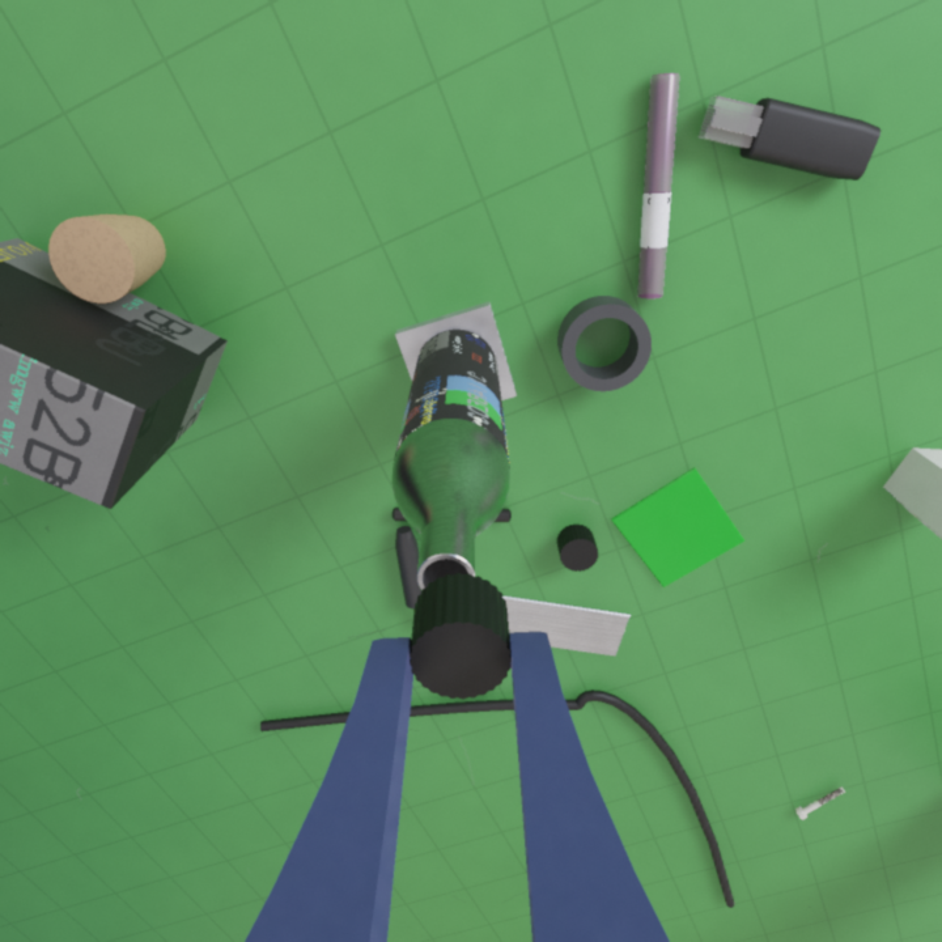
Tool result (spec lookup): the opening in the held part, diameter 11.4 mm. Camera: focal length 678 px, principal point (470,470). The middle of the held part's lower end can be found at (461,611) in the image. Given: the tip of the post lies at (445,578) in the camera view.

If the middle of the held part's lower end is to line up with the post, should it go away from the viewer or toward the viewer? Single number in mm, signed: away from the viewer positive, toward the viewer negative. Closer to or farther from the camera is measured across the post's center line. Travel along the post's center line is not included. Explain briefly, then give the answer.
Leading end at (461,611), post at (445,578)
Gap along the axis ≈ 12.9 mm
Pushed straight on, it lands at (461,567)
Its miss has a component of 12.1 px toward the viewer
Scale that way ≈ 4.44 px/mm
Offset = 12.1 / 4.44 = 2.7 mm
Answer: 2.7
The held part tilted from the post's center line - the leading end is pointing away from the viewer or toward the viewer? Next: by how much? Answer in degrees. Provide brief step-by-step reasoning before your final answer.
If it were straight, the held part would be seen about 38° from end-on
It's seen about 39° from end-on
Its back end leans 39 - 38 = 1° away from the viewer, so its leading end points toward the viewer
Answer: 1° toward
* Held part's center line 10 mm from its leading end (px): (460,652)
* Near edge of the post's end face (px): (446,554)
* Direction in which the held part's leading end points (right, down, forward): [-0.01, -0.47, 0.88]
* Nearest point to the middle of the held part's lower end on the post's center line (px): (443,623)
